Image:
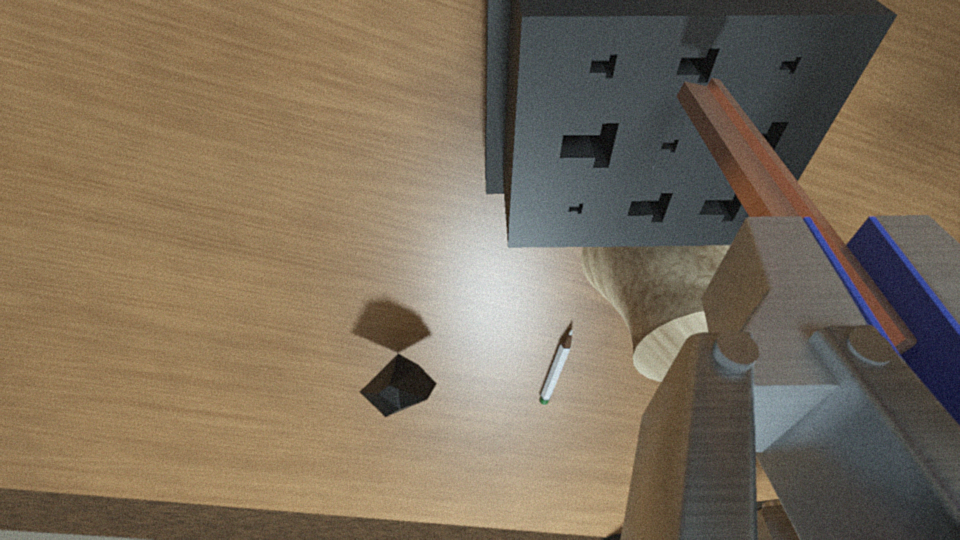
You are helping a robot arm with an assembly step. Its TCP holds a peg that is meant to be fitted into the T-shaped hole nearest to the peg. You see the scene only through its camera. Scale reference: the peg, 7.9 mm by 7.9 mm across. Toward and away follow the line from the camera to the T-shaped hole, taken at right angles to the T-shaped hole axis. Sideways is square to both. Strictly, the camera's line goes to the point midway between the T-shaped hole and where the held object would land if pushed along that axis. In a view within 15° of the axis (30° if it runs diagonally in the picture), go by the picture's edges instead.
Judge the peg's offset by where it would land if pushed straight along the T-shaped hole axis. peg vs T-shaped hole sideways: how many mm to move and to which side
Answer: 3.0 mm, right
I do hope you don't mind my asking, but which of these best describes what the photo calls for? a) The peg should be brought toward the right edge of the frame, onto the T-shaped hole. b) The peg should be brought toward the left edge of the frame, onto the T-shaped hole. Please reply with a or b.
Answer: a
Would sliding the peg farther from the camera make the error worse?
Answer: Yes
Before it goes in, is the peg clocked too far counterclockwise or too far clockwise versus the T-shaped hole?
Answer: clockwise
